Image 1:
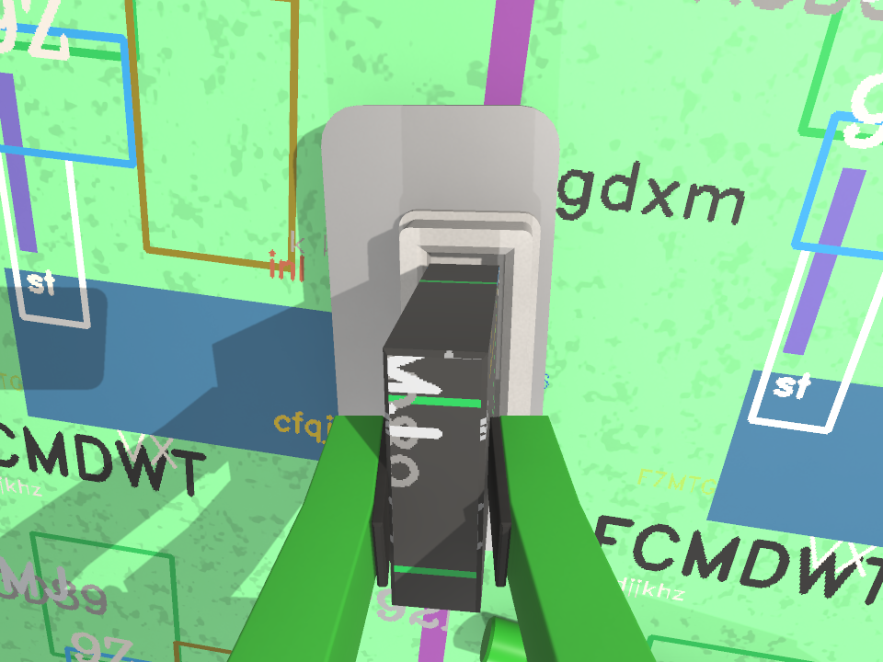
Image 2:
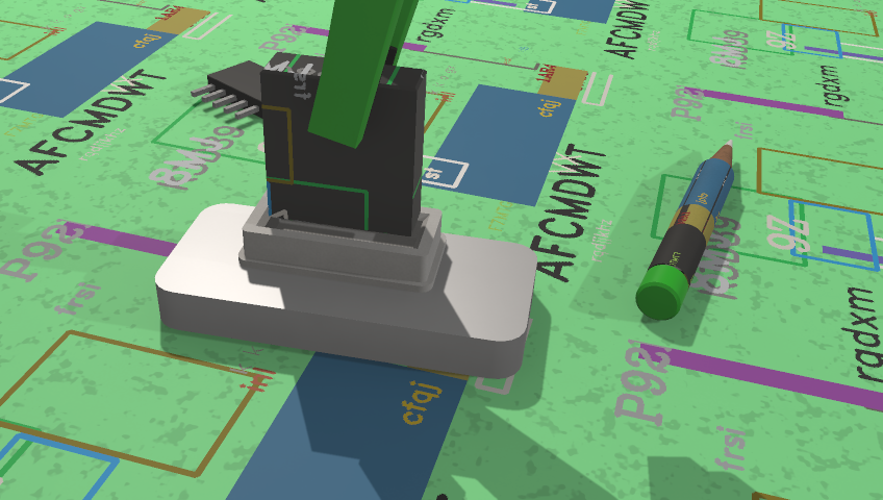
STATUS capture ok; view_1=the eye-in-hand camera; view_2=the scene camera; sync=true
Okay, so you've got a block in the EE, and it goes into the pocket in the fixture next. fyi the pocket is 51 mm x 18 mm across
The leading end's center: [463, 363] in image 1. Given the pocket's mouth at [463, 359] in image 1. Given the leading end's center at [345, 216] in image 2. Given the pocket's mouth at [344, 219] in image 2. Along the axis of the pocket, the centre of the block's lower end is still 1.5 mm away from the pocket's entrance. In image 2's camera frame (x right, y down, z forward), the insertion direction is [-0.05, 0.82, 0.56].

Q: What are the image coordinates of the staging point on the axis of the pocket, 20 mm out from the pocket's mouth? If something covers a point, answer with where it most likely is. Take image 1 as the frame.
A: [455, 396]

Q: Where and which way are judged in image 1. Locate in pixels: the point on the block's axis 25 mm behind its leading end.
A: [452, 412]

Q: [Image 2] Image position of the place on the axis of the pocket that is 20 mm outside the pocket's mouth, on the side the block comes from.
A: [344, 168]

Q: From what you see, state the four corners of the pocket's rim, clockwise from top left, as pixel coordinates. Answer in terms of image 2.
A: [280, 196], [423, 216], [413, 244], [263, 223]

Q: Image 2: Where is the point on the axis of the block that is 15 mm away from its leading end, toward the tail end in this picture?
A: [345, 177]

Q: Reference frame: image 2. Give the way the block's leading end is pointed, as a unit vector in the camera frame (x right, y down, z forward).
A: [-0.05, 0.82, 0.56]

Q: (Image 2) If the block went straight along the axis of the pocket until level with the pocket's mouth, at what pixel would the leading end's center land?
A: [345, 219]

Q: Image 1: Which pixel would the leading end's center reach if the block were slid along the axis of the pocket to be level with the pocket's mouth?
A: [463, 361]
